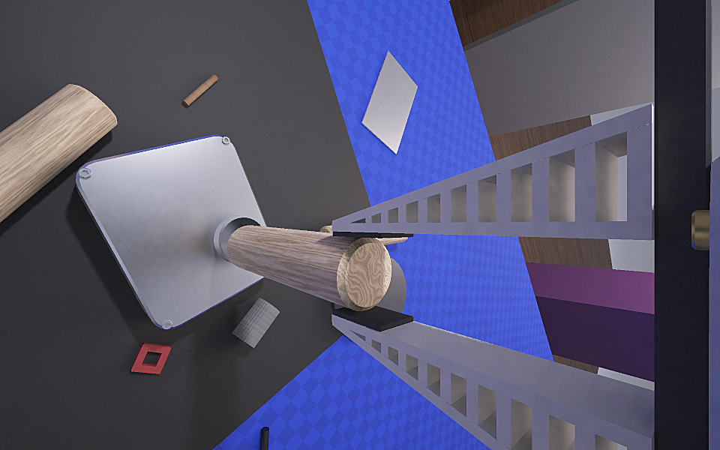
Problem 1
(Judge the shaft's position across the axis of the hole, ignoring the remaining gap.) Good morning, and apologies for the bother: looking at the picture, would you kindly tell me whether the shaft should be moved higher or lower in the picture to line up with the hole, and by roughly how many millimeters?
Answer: Higher, by 4 mm

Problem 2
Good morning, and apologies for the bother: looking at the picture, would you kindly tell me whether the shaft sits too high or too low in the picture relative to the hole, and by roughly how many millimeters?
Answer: Too low, by 4 mm

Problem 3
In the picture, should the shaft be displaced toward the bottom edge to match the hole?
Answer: No

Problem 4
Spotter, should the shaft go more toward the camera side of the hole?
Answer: No

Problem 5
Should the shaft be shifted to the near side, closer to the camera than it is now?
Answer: No

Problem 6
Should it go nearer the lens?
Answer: No

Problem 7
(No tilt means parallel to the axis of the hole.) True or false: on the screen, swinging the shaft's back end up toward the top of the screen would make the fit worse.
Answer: False

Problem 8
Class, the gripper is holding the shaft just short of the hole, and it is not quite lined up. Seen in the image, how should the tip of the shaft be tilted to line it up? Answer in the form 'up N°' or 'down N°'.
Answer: down 2°
